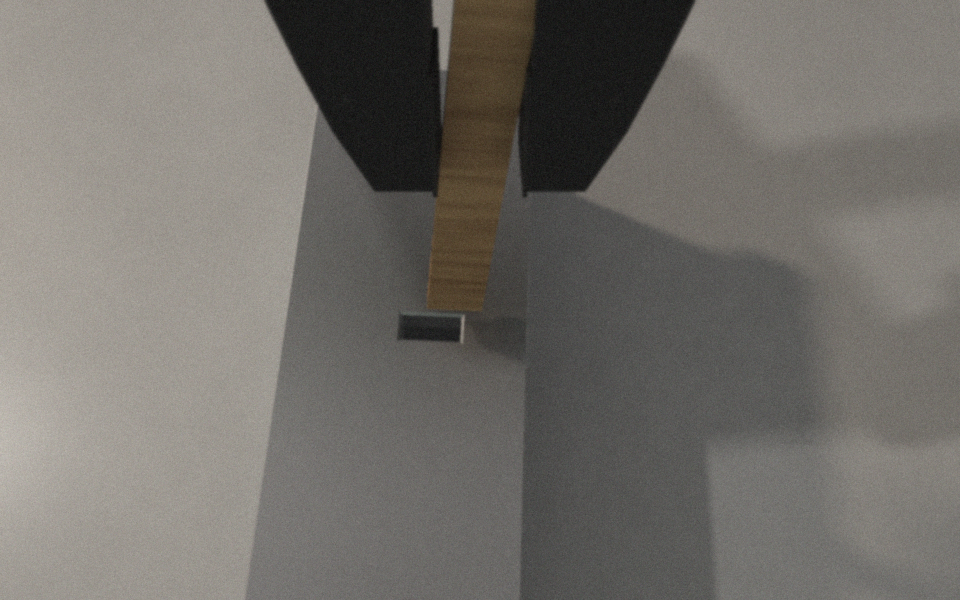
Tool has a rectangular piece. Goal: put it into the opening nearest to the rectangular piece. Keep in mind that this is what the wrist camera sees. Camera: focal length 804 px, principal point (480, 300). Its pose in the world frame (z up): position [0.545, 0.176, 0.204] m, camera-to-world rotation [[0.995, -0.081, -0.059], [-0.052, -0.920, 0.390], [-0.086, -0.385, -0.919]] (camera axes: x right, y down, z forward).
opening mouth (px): (430, 327)
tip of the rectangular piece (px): (454, 303)
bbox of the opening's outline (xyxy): [399, 313, 461, 341]
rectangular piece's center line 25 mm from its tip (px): (467, 205)
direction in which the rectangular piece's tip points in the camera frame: [-0.10, 0.58, 0.80]
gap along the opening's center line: 3 mm
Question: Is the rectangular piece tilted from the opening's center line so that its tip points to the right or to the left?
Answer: left
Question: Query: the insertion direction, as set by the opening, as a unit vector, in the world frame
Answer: [-0.09, 0.01, -1.00]
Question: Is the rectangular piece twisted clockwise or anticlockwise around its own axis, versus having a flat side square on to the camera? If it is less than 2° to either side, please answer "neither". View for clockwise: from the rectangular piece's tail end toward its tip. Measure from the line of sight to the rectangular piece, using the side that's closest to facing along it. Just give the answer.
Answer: anticlockwise
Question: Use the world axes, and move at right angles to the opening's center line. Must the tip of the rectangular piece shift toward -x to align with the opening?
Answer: yes
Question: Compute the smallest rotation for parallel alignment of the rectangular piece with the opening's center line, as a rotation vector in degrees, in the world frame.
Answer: [13, -7, -1]
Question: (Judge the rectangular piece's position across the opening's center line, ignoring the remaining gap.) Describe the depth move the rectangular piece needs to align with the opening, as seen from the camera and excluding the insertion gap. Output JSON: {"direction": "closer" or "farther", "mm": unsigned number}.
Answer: {"direction": "closer", "mm": 3}
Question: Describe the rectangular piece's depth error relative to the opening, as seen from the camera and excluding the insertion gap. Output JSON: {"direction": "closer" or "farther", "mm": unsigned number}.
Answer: {"direction": "farther", "mm": 3}
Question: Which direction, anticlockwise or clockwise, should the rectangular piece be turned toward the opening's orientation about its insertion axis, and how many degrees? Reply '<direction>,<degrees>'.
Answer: clockwise,2.6
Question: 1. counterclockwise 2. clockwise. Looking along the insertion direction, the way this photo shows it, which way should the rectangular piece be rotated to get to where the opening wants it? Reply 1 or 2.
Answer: 2
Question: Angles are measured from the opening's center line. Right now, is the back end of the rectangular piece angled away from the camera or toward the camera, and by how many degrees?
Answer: Away from the camera, 12.7 degrees
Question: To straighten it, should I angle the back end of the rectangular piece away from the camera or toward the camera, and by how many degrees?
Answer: Toward the camera, 12.7 degrees
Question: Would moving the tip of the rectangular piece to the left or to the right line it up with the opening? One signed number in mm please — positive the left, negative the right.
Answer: +5
